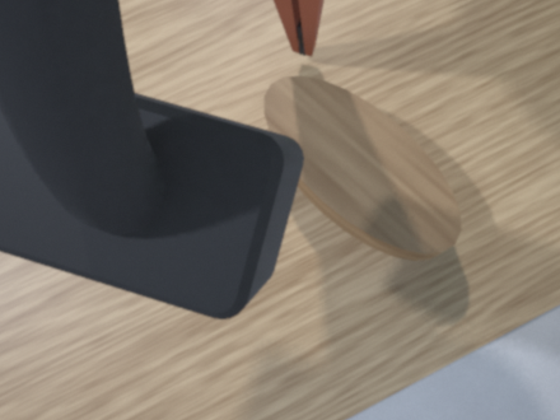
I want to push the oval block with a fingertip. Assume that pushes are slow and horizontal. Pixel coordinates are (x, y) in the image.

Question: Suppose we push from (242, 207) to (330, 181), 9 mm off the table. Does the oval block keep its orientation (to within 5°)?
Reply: Yes
